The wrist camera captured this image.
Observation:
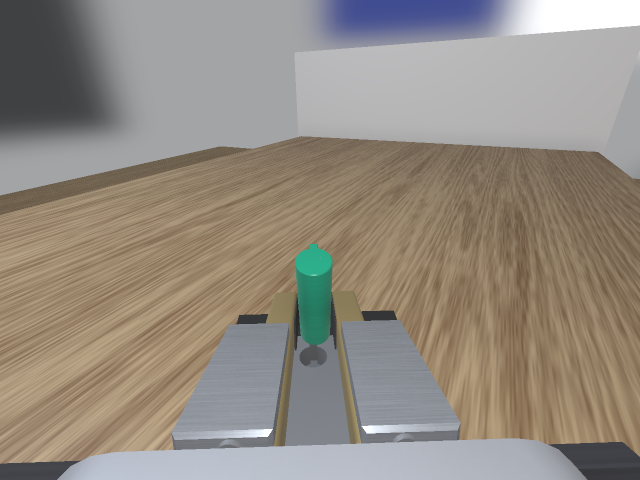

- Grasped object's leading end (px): x=315, y=331
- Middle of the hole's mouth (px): x=313, y=356
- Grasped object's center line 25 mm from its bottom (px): x=314, y=303
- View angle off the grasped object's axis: 31°
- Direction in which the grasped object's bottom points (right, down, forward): [0.00, 0.73, 0.68]
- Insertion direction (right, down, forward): [0.02, 0.90, 0.43]
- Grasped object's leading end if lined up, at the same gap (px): x=311, y=324
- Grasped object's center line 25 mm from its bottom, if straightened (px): x=313, y=292

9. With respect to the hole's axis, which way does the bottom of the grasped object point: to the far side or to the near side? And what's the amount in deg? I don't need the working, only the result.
18° to the far side

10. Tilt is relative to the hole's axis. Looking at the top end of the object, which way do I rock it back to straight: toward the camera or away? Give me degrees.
Away from the camera, 18°

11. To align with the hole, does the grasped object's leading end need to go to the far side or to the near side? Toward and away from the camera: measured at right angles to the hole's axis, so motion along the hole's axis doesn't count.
Far side

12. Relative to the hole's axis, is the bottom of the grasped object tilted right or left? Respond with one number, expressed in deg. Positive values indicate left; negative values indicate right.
0
